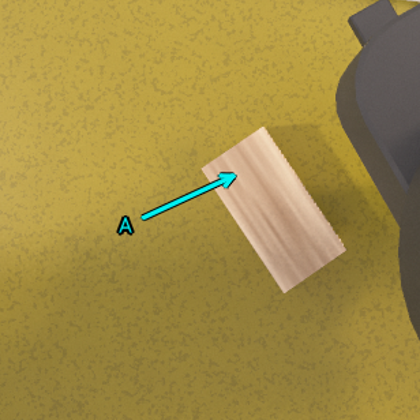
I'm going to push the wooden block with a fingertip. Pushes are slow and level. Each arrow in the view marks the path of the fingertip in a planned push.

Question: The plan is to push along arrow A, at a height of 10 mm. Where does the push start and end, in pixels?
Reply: From (143, 217) to (233, 176)

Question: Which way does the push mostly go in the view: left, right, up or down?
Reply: right

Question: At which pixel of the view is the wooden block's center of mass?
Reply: (273, 206)

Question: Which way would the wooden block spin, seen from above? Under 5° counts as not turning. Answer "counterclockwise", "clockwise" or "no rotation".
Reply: clockwise
